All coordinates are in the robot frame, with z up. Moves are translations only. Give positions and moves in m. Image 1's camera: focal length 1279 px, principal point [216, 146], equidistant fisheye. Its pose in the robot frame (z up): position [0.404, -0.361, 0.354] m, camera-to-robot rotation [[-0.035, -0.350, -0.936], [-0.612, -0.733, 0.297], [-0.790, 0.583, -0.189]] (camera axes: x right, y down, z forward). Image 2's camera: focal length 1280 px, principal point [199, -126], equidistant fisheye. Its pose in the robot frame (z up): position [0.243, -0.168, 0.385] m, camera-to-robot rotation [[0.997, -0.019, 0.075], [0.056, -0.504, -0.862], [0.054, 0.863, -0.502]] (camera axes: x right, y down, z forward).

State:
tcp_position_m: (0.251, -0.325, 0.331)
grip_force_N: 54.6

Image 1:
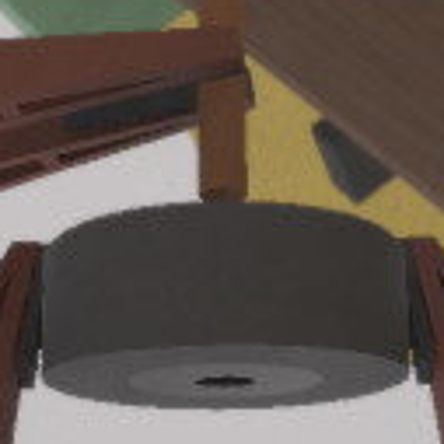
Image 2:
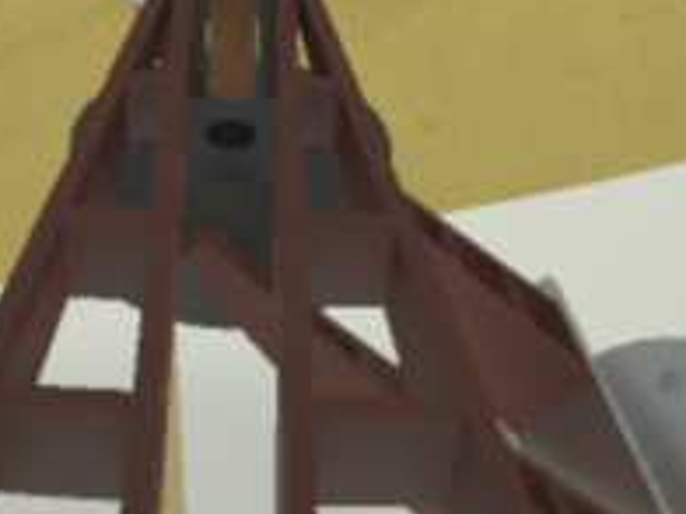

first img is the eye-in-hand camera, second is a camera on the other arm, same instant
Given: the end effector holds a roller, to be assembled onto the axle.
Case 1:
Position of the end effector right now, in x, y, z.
(0.251, -0.325, 0.331)
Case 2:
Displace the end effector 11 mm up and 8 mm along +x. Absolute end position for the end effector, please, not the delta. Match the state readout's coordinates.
(0.259, -0.325, 0.342)
